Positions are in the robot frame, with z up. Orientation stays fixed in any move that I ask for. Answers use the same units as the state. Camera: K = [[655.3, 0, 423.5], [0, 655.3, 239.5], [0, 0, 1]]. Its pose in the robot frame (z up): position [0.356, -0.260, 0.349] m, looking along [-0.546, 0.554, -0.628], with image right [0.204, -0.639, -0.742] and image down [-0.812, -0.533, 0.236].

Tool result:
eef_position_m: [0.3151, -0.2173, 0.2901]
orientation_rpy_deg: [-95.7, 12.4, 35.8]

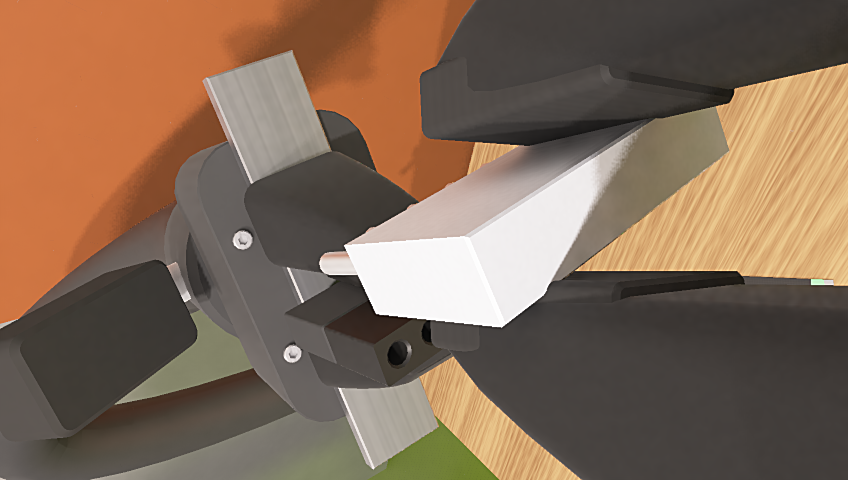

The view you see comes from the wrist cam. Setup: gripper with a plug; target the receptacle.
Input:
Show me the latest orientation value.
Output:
[-95.7, 12.4, 35.8]

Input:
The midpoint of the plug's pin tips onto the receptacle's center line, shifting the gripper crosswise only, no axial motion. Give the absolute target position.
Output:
[0.2962, -0.2292, 0.2735]
